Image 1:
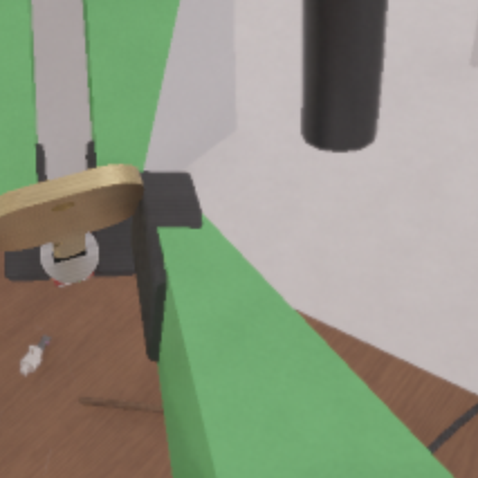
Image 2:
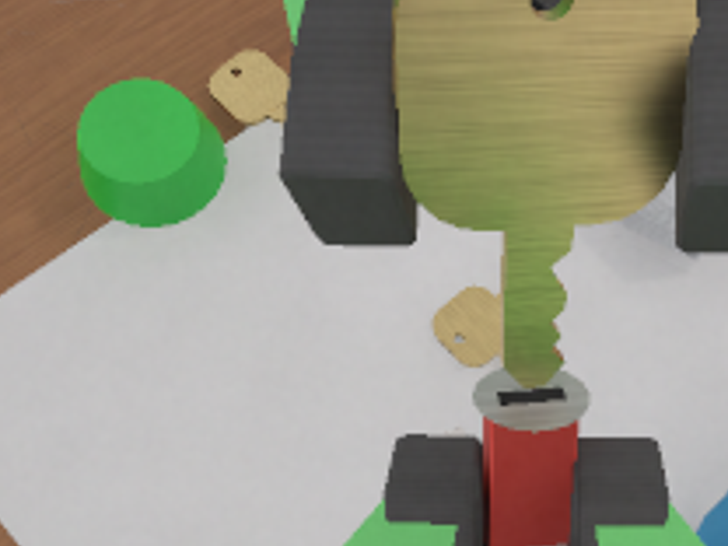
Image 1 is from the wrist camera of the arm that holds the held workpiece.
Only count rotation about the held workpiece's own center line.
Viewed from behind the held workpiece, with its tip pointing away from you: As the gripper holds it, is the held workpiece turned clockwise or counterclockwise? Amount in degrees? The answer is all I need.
counterclockwise, 16°
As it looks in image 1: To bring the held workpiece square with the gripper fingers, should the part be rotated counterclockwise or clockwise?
clockwise
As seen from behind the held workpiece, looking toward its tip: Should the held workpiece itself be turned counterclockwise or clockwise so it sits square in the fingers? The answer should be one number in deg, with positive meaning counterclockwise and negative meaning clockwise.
-16
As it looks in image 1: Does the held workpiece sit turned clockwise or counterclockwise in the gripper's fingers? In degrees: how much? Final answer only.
counterclockwise, 16°
